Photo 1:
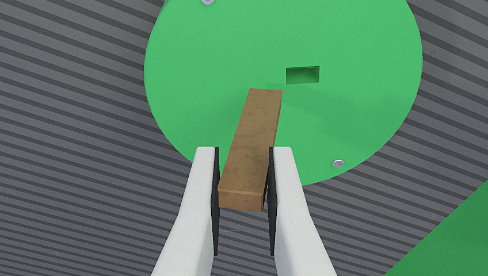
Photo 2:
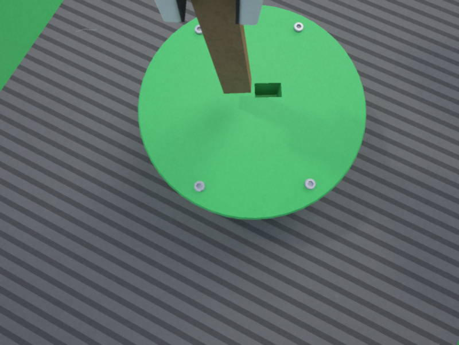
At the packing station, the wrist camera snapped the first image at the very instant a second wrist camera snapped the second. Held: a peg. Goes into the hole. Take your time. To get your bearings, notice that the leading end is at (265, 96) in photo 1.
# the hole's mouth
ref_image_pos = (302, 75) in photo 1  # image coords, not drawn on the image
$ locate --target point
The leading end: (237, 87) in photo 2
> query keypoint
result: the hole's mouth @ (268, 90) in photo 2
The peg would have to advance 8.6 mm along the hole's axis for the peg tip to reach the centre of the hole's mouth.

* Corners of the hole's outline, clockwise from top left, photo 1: (285, 67), (319, 65), (318, 82), (286, 84)
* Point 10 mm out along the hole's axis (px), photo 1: (305, 89)
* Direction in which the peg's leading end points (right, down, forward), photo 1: [0.16, -0.56, 0.82]
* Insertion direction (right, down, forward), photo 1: [0.00, -0.61, 0.79]
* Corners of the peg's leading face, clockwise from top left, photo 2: (225, 81), (250, 80), (250, 92), (225, 93)
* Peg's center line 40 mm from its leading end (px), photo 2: (218, 7)
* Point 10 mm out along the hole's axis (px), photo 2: (271, 78)
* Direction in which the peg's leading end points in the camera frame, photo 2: [0.17, 0.24, 0.96]
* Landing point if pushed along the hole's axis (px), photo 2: (237, 96)
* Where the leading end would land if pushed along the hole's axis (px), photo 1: (264, 84)
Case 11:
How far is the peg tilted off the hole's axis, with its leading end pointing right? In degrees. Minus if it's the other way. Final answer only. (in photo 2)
9.5
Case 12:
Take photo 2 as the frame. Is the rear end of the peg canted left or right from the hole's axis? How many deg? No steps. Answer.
Left, 9.5 degrees
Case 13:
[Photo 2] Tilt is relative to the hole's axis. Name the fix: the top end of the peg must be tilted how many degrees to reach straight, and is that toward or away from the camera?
2.2 degrees toward the camera
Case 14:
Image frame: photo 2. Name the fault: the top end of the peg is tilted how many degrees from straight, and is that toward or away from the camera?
2.2 degrees away from the camera
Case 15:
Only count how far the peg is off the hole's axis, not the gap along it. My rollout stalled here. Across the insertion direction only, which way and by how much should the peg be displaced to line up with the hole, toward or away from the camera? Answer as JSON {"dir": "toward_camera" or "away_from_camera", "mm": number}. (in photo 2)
{"dir": "away_from_camera", "mm": 5.3}
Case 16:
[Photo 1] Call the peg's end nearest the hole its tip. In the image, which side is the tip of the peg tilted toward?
Right
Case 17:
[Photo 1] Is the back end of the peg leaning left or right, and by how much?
Left, 8.4°
